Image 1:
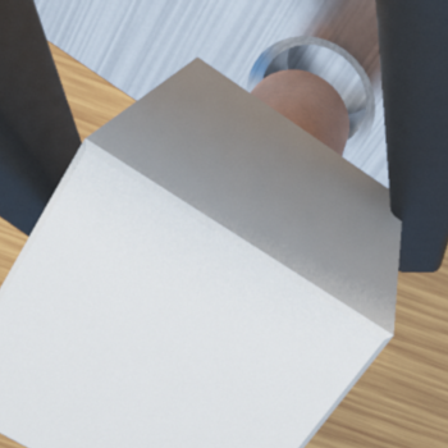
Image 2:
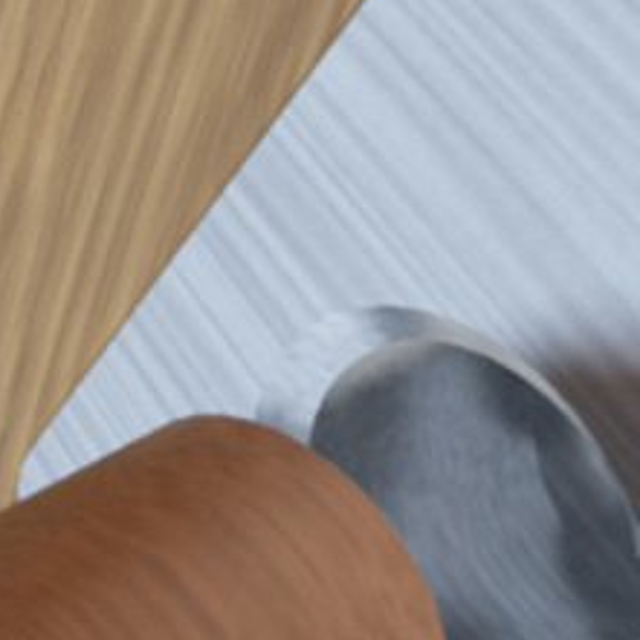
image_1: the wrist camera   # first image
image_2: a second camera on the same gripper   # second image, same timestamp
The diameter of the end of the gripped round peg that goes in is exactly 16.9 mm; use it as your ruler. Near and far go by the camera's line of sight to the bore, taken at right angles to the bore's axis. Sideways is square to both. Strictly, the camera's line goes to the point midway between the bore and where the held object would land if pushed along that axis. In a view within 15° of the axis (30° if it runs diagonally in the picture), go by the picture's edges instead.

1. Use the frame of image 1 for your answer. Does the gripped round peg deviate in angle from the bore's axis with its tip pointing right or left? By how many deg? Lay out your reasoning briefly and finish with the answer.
Tip at (298, 120)
50 mm back along its center line: (238, 228)
If it were straight, that would be at (184, 280)
The difference has a component of 59.6 px right
At about 8.6 px/mm, that's 59.6 / 8.6 = 6.9 mm
Its tail end leans asin(6.9 / 50) = 8° that way, so its tip points left
Answer: 8° left
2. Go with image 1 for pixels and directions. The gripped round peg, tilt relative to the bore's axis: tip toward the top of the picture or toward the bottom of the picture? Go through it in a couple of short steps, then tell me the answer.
Tip at (298, 120)
50 mm back along its center line: (238, 228)
If it were straight, that would be at (184, 280)
The difference has a component of 52.9 px toward the top of the picture
At about 7.86 px/mm, that's 52.9 / 7.86 = 6.7 mm
Its tail end leans asin(6.7 / 50) = 8° that way, so its tip points toward the bottom of the picture
Answer: down
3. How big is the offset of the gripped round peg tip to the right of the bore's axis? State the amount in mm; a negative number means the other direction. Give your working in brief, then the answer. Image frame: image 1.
Tip at (298, 120), bore at (310, 102)
Gap along the axis ≈ 8.2 mm
Pushed straight in, it lands at (310, 103)
Its miss has a component of 0.0 px right
Scale that way ≈ 5.77 px/mm
Offset = 0.0 / 5.77 = 0.0 mm
Answer: 0.0
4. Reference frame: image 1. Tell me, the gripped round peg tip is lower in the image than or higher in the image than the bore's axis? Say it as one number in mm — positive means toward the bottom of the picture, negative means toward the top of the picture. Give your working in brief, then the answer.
Tip at (298, 120), bore at (310, 102)
Gap along the axis ≈ 8.2 mm
Pushed straight in, it lands at (310, 103)
Its miss has a component of 0.4 px toward the bottom of the picture
Scale that way ≈ 5.73 px/mm
Offset = 0.4 / 5.73 = 0.1 mm
Answer: 0.1
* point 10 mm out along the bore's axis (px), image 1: (295, 124)
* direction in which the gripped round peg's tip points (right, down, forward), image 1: [0.00, -0.43, 0.90]
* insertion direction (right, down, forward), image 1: [0.14, -0.55, 0.83]
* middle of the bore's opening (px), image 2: (430, 539)
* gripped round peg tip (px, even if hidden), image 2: (299, 574)
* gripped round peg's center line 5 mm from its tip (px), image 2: (228, 617)
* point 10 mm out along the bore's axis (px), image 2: (271, 583)
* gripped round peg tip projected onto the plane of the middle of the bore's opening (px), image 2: (429, 539)
